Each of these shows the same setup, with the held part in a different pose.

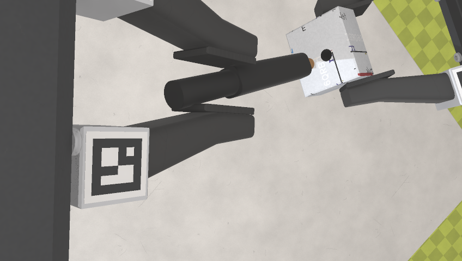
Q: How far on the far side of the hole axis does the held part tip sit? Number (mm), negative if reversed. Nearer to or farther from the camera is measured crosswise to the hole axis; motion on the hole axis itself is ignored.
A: +1.3
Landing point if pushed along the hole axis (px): (323, 63)
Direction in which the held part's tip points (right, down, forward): [0.65, -0.25, 0.72]

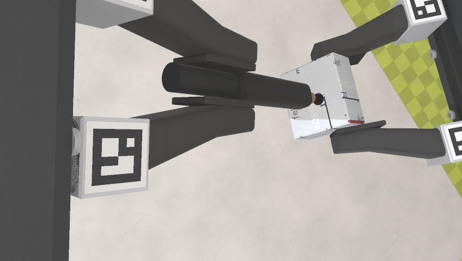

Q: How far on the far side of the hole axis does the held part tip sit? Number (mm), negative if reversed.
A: 0.0
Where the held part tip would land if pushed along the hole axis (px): (318, 99)
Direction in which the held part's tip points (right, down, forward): [0.67, 0.01, 0.74]
